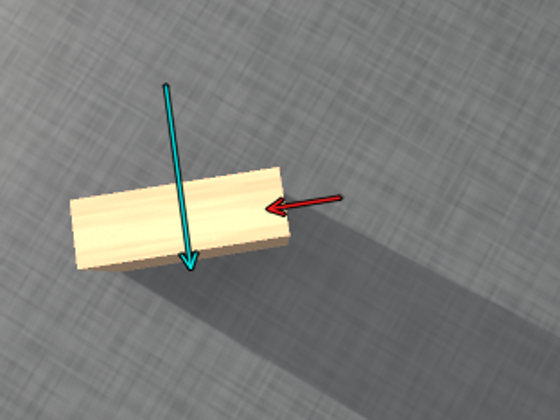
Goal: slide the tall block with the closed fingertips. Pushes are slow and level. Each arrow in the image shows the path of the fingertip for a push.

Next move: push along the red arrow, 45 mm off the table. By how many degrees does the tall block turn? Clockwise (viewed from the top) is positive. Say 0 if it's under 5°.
0
